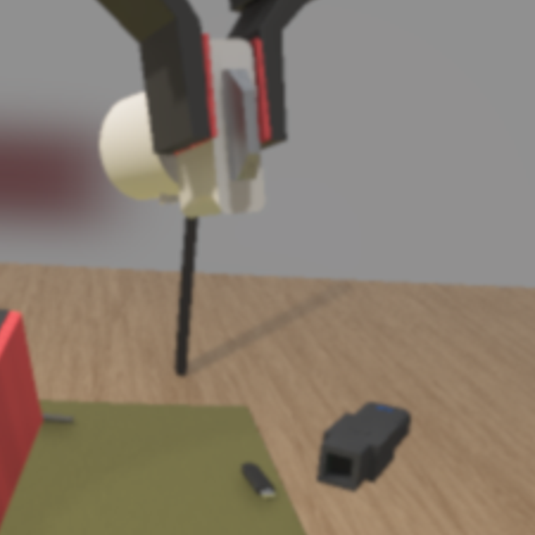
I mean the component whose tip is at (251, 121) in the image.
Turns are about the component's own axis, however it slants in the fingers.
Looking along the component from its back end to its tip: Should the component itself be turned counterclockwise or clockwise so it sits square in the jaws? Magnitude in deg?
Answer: Counterclockwise, 4°

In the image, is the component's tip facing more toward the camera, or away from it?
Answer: Toward

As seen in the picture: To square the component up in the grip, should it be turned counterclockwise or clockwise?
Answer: Clockwise
